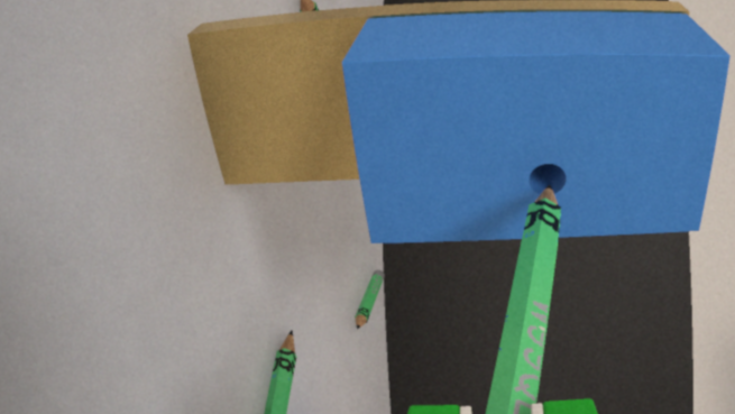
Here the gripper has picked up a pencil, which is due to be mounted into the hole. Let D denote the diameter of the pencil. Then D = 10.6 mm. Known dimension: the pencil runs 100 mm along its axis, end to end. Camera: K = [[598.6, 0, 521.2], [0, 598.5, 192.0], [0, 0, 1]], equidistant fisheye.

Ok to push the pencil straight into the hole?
No. Swing the pencil's back end 11° right, pivoting on its leading end. Move the pencil 1.8 mm toward the camera. Then slide it straight in.
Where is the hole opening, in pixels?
(547, 179)
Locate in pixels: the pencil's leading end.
(549, 186)
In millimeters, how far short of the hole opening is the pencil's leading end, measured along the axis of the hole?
1.1 mm
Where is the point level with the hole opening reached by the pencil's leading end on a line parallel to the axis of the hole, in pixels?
(548, 184)
